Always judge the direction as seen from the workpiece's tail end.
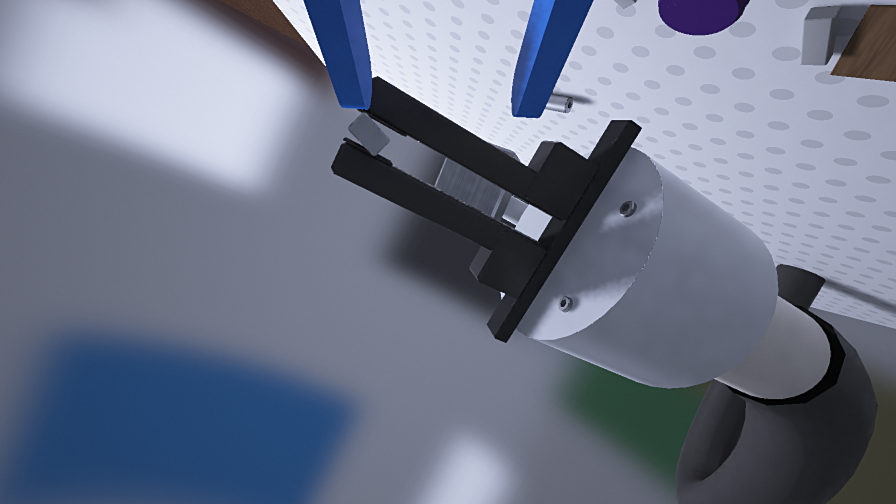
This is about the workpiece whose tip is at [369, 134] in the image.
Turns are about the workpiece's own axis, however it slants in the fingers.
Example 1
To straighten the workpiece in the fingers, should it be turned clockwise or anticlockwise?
clockwise
